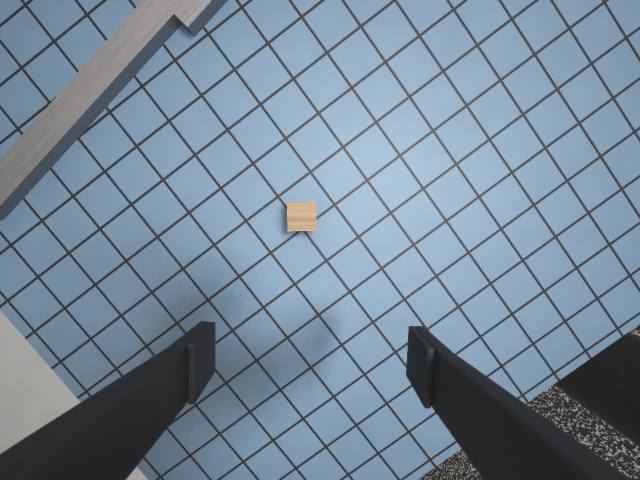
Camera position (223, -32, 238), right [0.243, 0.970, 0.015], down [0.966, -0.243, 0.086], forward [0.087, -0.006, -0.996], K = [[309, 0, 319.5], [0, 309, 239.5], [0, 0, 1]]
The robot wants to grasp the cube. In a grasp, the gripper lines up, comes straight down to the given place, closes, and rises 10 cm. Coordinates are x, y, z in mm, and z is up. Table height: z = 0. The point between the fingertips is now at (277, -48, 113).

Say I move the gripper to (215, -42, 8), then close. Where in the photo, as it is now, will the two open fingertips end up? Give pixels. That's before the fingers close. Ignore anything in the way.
(245, 205) and (354, 208)

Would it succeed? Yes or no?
Yes

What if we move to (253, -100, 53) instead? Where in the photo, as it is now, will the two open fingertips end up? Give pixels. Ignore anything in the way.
(153, 287) and (286, 290)

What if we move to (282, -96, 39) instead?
(182, 323) and (304, 325)
